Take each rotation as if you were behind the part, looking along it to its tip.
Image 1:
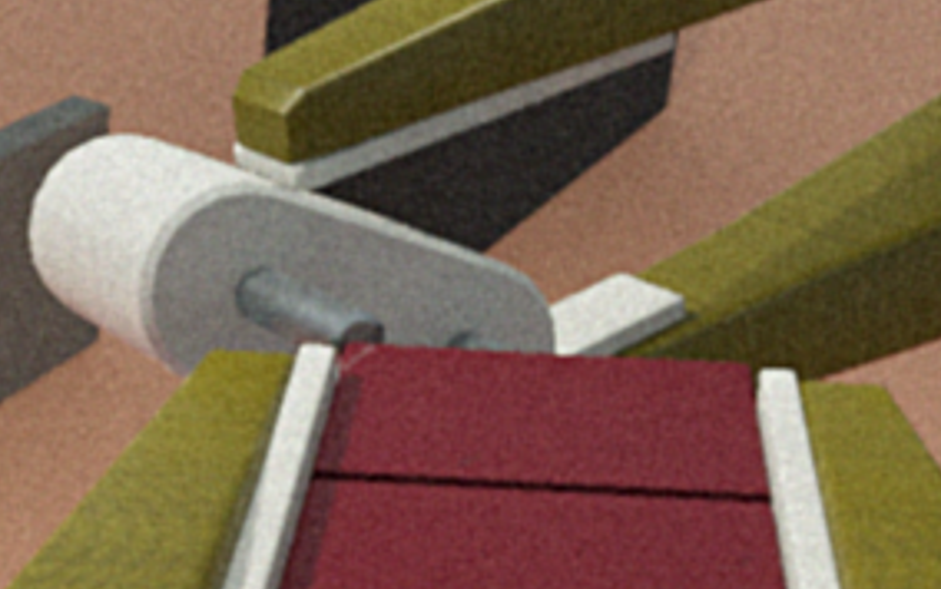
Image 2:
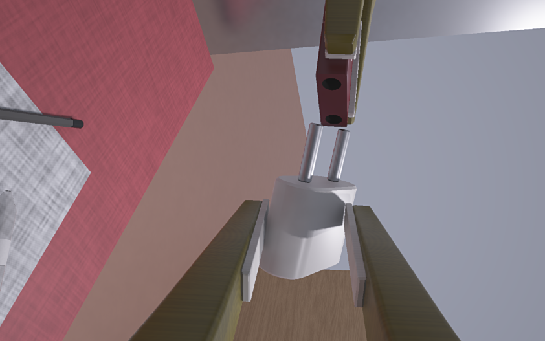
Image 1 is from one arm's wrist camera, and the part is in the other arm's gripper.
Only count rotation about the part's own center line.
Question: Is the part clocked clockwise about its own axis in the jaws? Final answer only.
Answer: No
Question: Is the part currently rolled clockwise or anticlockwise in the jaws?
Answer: Anticlockwise
